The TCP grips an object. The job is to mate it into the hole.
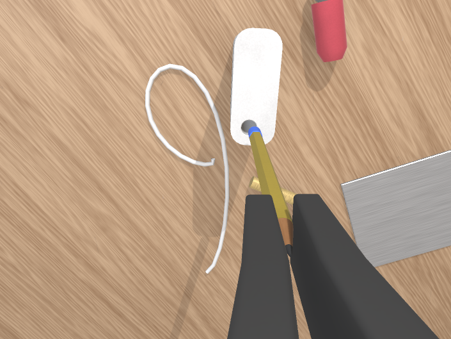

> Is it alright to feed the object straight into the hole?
No. Shift the object 2.5 mm to the left. Then slide it straight in.

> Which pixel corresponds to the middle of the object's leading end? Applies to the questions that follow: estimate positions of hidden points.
(254, 132)

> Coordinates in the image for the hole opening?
(249, 127)

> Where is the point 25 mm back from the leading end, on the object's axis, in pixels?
(258, 145)

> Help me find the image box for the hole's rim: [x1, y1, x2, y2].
[241, 120, 256, 135]

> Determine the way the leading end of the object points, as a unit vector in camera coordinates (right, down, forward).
[-0.02, -0.32, 0.95]

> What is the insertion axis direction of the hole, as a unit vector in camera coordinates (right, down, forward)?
[-0.01, -0.32, 0.95]

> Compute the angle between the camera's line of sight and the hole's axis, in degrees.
15
